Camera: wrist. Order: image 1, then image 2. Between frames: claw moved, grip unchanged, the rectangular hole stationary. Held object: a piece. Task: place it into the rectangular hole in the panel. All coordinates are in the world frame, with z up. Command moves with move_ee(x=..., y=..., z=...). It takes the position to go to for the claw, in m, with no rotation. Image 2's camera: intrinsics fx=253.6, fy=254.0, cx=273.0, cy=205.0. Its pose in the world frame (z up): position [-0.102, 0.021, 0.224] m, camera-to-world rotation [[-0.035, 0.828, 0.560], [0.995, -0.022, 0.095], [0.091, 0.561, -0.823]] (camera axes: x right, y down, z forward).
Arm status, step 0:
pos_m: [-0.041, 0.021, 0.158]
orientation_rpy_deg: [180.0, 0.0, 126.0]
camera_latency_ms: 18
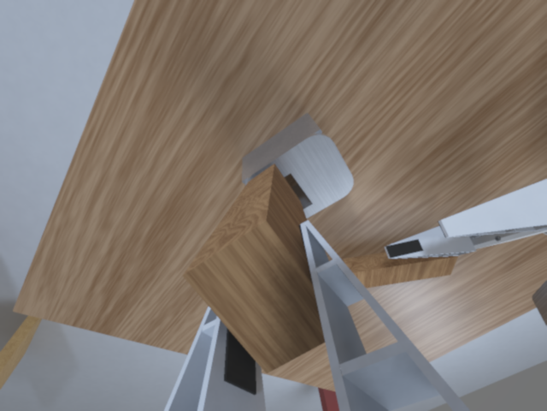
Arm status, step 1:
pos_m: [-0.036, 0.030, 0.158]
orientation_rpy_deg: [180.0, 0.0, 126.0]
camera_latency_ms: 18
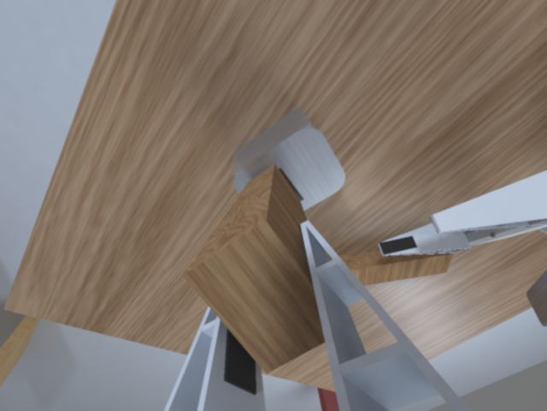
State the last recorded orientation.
[180.0, 0.0, 126.0]
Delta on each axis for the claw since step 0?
[0.005, 0.009, 0.000]
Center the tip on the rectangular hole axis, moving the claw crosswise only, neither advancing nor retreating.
move_ee(x=-0.030, y=0.036, z=0.158)
